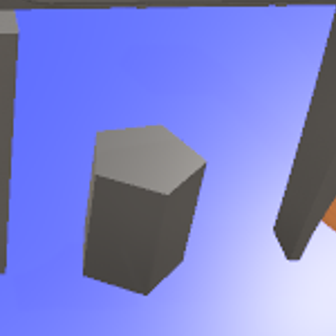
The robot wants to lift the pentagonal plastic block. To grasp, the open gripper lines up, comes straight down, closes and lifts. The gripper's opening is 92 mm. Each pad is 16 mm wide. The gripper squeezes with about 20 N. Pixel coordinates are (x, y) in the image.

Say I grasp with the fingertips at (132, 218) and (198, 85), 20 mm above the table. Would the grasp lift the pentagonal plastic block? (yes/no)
no
